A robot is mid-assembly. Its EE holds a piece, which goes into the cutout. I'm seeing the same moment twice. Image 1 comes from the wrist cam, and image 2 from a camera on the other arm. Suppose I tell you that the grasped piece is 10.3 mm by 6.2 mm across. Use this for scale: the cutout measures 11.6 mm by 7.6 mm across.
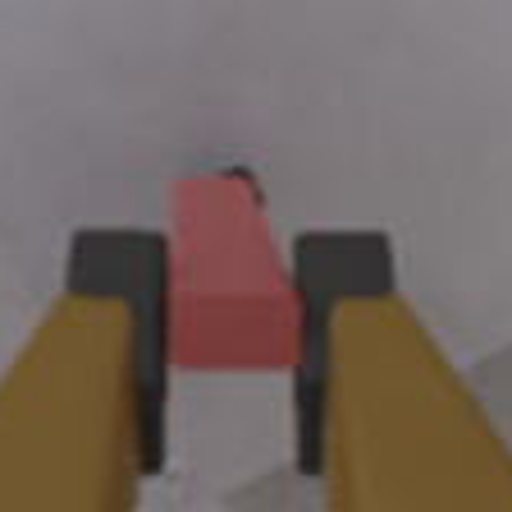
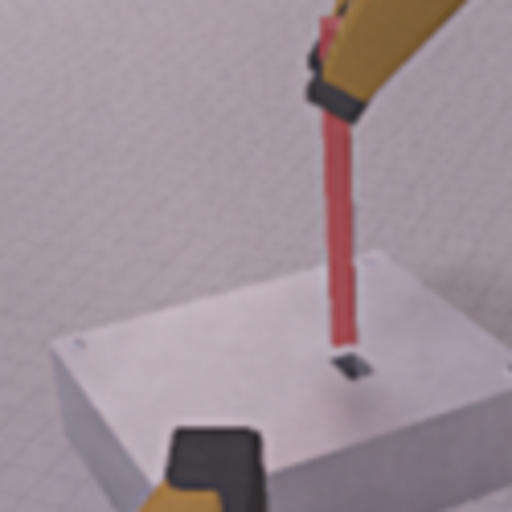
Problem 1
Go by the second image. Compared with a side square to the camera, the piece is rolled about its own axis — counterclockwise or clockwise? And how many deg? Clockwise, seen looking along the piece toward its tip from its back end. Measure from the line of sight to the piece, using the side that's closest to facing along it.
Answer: Can't tell exactly from this view: somewhere between 19° clockwise and 23° counterclockwise. A closer look or another angle would help.
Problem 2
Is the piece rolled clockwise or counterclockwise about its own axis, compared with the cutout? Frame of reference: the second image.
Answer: Clockwise
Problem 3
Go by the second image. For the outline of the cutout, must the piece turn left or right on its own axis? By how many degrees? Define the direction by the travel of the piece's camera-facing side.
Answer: Right, 28°
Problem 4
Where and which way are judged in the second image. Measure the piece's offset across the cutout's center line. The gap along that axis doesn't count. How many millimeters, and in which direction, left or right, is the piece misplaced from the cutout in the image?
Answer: 1.5 mm, left
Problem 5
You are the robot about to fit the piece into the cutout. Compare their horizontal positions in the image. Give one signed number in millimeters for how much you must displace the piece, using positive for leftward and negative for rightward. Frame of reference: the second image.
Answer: -1.5 mm
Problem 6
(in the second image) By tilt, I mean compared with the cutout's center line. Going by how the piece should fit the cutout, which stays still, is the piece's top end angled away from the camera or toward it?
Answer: The top end is angled 2 degrees away from the camera.
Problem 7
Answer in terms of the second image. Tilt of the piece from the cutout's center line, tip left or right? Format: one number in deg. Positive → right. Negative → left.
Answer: 0
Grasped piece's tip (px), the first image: [212, 202]
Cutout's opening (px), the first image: [219, 205]
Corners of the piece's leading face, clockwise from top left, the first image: [171, 178], [253, 178], [253, 227], [171, 227]
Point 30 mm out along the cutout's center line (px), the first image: [218, 240]
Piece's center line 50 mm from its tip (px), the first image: [224, 275]
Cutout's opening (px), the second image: [352, 366]
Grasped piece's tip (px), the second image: [344, 336]
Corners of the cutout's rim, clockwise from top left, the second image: [326, 359], [354, 350], [378, 372], [350, 381]
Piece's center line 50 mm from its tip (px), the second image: [336, 132]
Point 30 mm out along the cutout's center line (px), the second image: [346, 251]
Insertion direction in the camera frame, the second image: [-0.01, 0.92, 0.38]
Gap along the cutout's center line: 8.7 mm
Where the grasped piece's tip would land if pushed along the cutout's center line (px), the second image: [345, 368]
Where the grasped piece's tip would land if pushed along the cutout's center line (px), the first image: [213, 194]
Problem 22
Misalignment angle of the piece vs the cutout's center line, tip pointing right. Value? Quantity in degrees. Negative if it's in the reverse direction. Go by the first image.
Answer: -2
